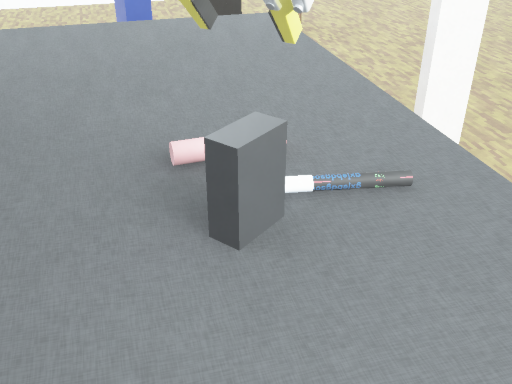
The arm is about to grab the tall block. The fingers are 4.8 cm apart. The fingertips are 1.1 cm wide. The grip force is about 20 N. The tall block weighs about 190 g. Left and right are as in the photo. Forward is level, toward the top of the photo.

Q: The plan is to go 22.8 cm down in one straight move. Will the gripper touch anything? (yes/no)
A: yes
